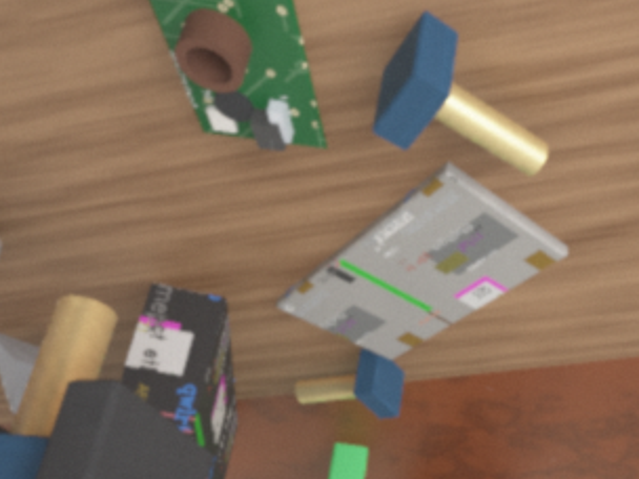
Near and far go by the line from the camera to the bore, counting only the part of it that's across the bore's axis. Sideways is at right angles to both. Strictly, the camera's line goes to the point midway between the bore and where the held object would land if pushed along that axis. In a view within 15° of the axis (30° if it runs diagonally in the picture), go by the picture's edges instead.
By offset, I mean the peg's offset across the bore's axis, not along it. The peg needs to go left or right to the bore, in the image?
Right
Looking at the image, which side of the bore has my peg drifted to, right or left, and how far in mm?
Left, 5.2 mm
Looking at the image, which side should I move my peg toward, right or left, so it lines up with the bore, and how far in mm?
Right, 5.2 mm
